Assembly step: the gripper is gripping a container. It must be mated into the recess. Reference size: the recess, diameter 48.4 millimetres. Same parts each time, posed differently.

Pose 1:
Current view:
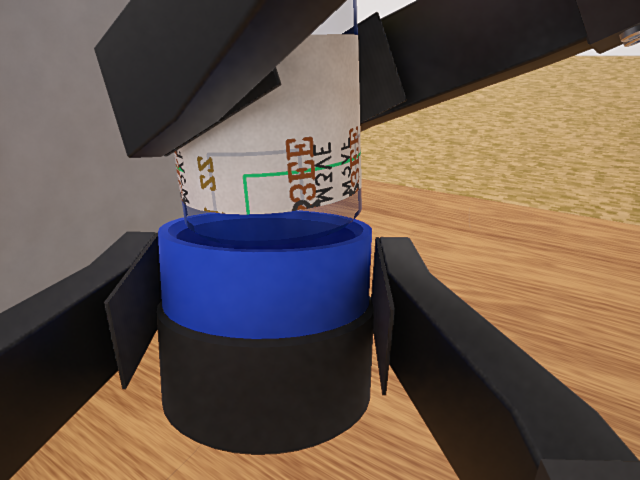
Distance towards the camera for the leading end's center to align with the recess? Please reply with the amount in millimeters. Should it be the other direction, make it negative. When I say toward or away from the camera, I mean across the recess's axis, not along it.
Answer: -3.9
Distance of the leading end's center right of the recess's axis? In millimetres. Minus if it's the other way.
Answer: +2.0
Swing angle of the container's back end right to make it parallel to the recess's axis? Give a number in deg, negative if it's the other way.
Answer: +5
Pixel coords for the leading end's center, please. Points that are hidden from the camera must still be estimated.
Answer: [275, 217]

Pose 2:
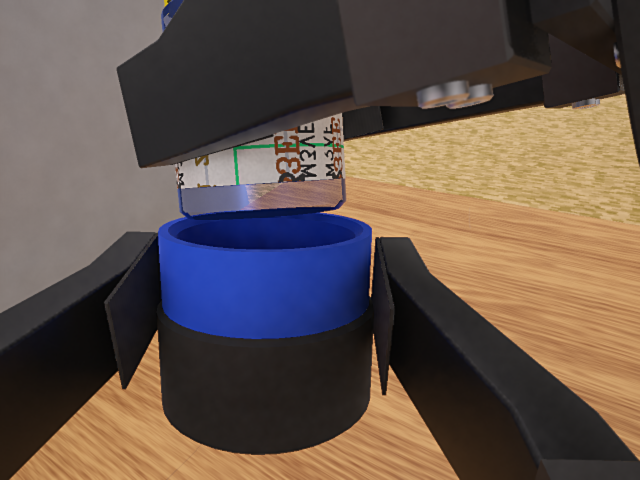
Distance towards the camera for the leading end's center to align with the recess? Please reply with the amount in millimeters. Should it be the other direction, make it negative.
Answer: +4.3
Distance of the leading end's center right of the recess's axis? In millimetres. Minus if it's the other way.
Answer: -0.7
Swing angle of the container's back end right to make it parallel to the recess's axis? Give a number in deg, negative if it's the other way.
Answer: +4
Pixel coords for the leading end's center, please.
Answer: [265, 212]

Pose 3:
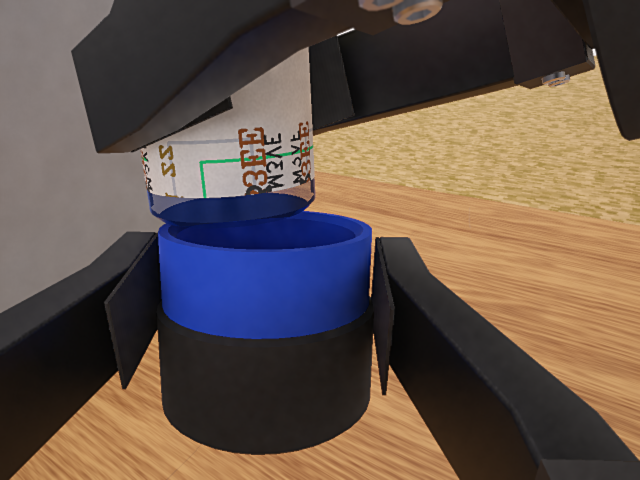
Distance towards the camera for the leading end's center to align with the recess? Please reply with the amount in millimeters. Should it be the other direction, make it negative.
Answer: +8.1
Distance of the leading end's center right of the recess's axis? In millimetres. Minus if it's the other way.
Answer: -8.9
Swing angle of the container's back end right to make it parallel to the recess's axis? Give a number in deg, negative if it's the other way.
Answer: +4
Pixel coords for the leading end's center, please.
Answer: [235, 207]

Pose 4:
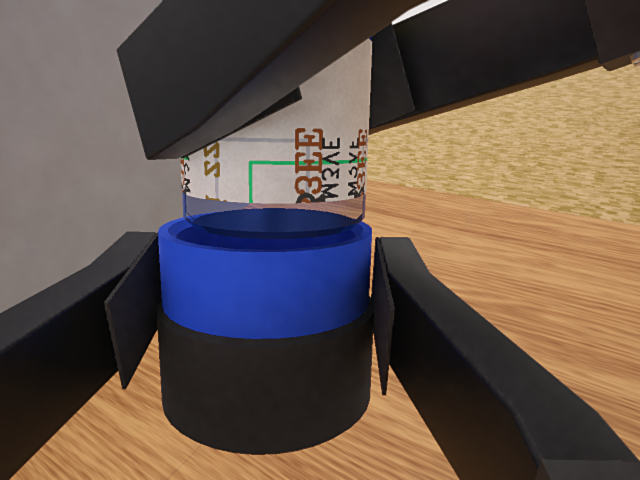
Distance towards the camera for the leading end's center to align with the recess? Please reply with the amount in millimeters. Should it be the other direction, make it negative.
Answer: -7.2
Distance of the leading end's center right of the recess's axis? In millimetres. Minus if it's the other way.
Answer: +2.1
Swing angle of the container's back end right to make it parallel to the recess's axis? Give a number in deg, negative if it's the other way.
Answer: 0
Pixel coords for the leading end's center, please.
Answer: [275, 221]
